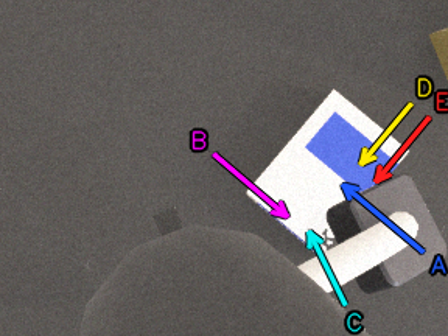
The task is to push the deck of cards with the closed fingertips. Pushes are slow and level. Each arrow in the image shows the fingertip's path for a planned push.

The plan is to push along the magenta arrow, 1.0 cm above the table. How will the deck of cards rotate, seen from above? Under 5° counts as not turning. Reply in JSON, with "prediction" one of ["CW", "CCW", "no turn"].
{"prediction": "CCW"}
